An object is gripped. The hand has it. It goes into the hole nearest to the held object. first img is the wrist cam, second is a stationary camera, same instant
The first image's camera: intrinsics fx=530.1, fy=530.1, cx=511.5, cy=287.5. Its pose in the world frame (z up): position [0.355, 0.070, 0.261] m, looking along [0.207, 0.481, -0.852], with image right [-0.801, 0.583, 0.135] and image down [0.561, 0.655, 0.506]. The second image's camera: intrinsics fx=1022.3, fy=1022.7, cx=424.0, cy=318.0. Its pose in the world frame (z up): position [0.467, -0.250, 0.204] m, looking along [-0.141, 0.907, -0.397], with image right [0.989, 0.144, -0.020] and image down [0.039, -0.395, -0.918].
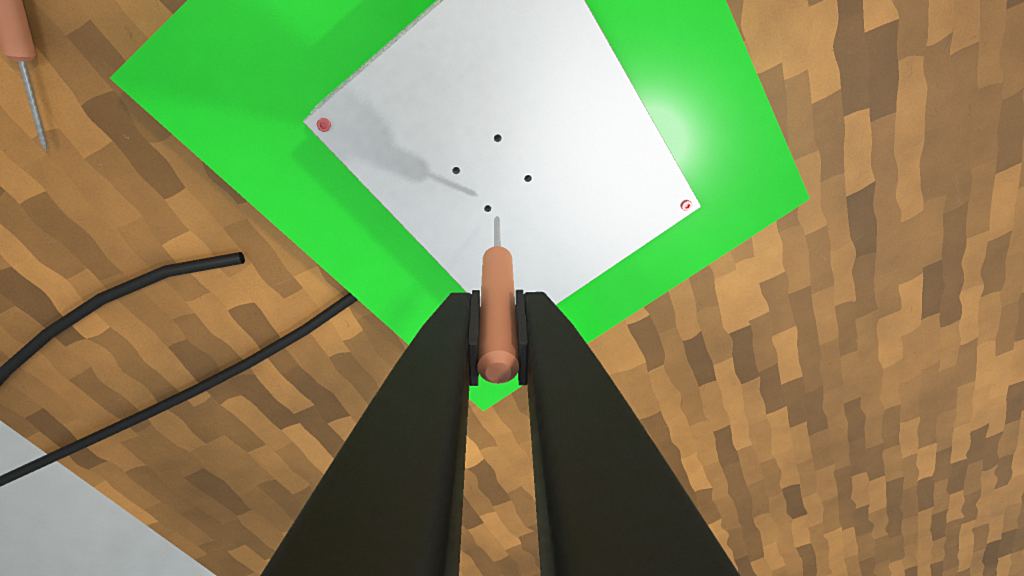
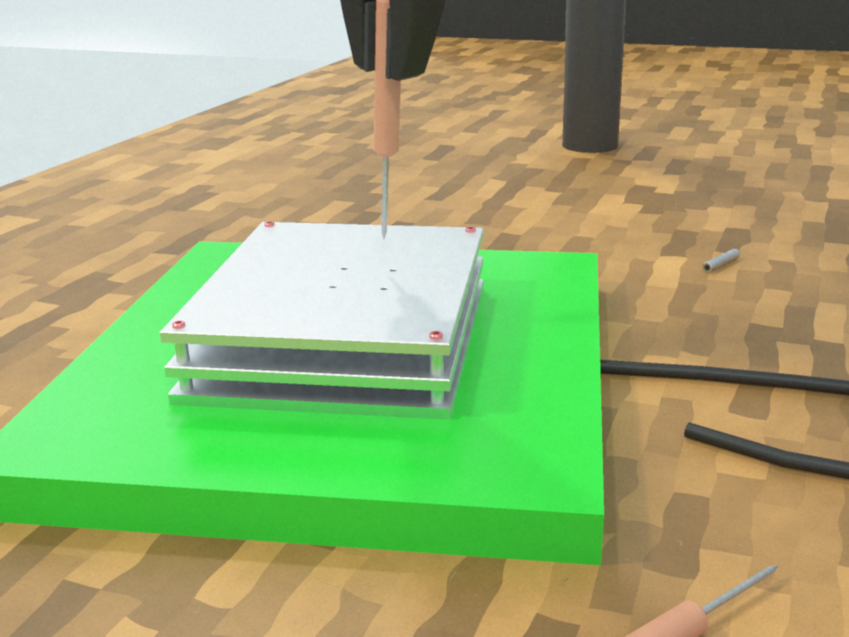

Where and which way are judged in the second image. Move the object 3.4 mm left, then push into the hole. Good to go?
No. That move goes the wrong way. Tilt the object's back end 3.3° left and 5.4° away from the camera, pivoting on its tip. Shift the object 3.4 mm right. Then slide it straight in.
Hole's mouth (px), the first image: (487, 208)
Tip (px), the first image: (497, 216)
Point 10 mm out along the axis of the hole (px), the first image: (490, 218)
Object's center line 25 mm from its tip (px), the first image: (497, 241)
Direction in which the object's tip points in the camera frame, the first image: [-0.03, -0.49, 0.87]
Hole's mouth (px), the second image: (393, 270)
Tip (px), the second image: (383, 239)
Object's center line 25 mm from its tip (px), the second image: (385, 183)
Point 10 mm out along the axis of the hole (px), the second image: (392, 248)
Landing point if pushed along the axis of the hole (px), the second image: (385, 270)
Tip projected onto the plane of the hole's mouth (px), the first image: (493, 203)
